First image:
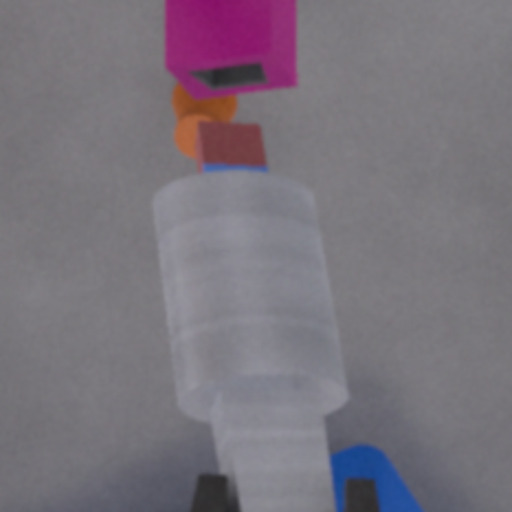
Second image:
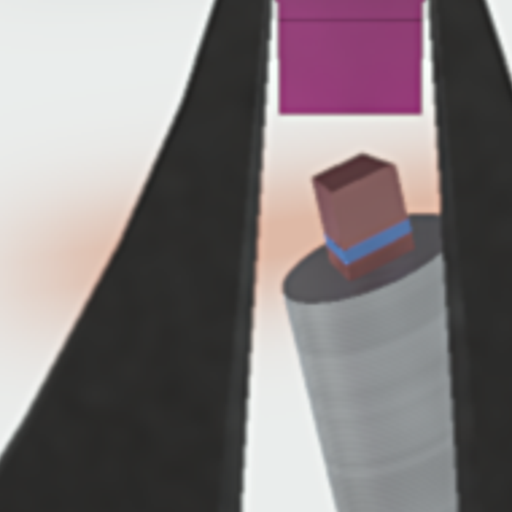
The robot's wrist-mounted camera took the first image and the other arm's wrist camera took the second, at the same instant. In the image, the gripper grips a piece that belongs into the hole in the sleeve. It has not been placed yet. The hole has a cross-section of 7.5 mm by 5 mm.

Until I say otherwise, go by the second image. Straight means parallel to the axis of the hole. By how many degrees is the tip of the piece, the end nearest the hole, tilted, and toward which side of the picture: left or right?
11° to the left
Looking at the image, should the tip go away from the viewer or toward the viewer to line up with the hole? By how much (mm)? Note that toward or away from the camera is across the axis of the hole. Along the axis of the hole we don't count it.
Away, 2.7 mm
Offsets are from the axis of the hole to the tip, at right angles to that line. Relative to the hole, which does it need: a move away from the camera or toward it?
away
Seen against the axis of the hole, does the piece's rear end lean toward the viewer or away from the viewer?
Toward
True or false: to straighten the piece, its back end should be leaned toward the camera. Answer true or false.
false
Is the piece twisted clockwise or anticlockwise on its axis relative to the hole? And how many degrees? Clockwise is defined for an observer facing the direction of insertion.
Clockwise, 34°
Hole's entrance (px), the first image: [232, 77]
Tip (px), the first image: [224, 134]
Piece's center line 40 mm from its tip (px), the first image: [276, 476]
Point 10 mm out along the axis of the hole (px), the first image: [232, 165]
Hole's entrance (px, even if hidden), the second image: [350, 82]
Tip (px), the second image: [350, 170]
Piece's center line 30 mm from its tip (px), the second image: [415, 461]
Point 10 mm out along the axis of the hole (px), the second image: [350, 173]
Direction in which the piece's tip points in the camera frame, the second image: [-0.20, -0.92, -0.33]
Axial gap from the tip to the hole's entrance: 7.5 mm
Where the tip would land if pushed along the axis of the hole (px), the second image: [350, 101]
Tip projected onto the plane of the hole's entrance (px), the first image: [223, 67]
